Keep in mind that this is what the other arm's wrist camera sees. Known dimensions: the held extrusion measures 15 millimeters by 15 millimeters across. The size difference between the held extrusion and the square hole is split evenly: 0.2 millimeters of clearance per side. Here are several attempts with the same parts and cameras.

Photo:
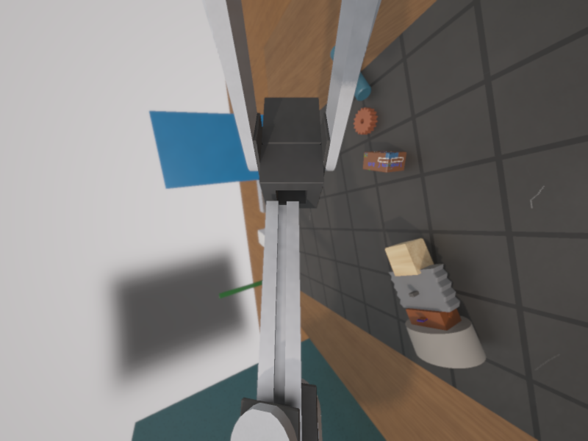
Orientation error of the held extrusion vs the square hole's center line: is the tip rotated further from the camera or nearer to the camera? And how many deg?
0.0°
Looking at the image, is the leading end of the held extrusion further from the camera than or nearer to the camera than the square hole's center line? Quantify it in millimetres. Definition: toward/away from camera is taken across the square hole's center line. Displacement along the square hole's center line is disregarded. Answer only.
0.2 mm further
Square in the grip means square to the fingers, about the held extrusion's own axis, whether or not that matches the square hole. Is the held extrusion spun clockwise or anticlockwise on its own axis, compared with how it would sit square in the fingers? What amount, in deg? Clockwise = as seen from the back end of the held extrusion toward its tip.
22.0° clockwise
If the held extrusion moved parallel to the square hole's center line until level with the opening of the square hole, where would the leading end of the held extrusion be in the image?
(283, 197)

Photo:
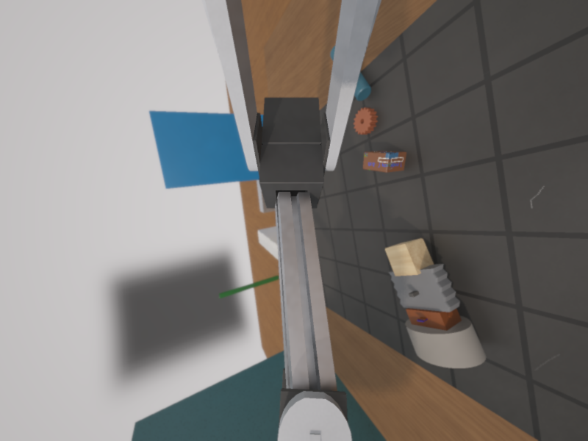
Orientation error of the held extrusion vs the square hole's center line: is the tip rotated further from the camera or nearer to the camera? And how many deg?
2.2° further
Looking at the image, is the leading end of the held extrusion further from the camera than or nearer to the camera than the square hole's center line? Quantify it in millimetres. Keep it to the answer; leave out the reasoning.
0.0 mm
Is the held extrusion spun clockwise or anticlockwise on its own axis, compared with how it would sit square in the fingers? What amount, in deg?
11.1° clockwise
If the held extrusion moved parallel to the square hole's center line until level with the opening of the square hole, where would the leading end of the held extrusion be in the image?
(291, 197)

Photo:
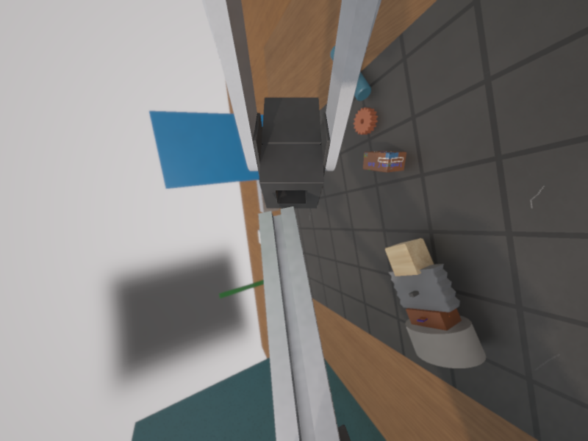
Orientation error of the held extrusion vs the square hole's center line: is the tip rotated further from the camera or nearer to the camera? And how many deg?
12.4° further
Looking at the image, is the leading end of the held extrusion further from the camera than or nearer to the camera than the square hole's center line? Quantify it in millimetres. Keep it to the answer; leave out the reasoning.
7.6 mm nearer
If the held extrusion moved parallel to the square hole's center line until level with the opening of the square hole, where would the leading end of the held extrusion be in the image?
(279, 190)

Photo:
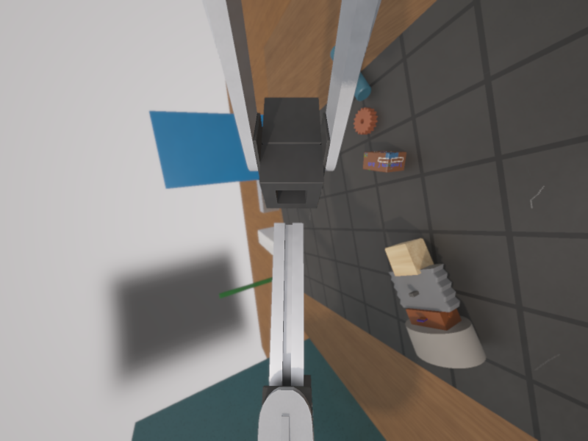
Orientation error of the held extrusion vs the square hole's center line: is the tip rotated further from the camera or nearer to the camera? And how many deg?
7.8° nearer
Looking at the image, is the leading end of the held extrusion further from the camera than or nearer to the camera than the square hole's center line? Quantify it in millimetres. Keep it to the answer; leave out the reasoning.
13.6 mm further
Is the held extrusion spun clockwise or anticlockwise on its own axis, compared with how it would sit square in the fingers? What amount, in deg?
3.3° clockwise
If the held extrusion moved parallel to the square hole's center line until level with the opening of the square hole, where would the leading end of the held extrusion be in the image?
(289, 208)

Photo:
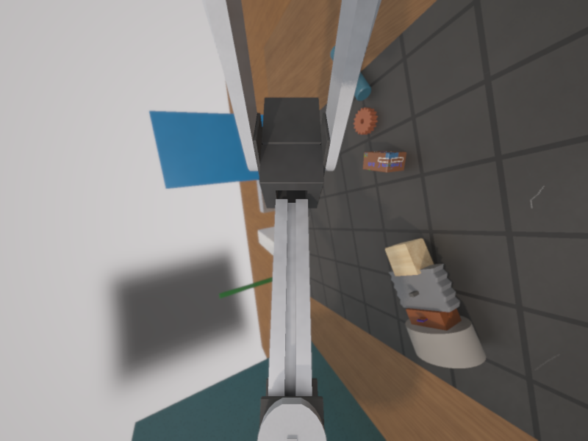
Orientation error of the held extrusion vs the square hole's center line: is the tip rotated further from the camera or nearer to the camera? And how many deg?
0.5° nearer
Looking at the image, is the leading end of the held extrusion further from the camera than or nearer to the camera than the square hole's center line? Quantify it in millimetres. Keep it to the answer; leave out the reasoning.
0.1 mm further
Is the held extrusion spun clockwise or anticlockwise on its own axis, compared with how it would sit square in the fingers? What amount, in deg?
0.0°
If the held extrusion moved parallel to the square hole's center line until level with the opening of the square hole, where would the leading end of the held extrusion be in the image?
(291, 197)

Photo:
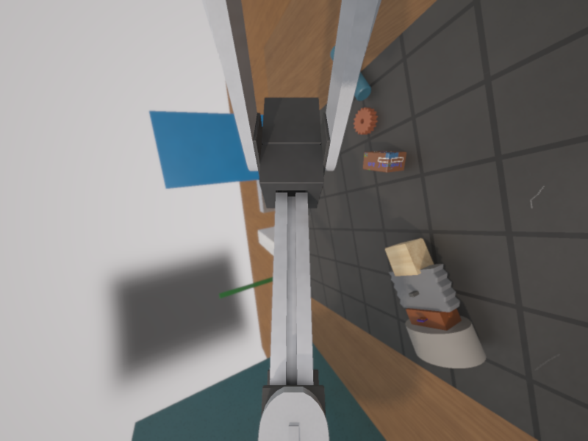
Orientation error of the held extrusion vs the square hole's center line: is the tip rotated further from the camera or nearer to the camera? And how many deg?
0.0°
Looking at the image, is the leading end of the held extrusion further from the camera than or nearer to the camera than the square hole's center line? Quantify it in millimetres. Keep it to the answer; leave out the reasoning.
0.0 mm
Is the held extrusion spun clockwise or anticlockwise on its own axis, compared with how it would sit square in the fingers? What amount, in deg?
0.0°
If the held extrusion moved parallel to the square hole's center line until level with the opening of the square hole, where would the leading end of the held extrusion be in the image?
(291, 197)

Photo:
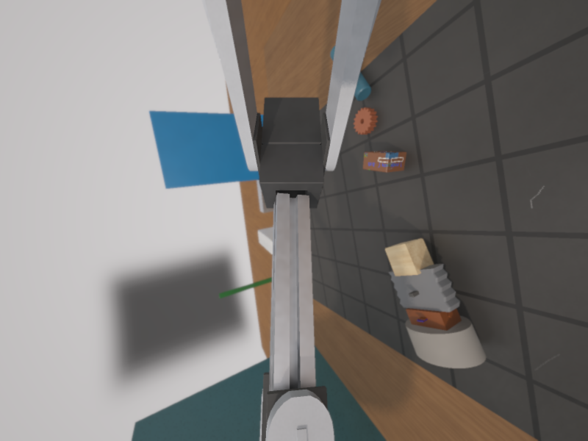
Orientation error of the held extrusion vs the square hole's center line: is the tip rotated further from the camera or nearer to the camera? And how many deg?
2.4° nearer
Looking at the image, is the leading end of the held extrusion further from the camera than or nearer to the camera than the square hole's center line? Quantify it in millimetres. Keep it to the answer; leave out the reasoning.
1.6 mm nearer
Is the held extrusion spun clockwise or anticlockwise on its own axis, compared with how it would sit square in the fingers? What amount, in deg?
0.0°
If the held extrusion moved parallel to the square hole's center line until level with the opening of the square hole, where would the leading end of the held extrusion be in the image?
(290, 196)
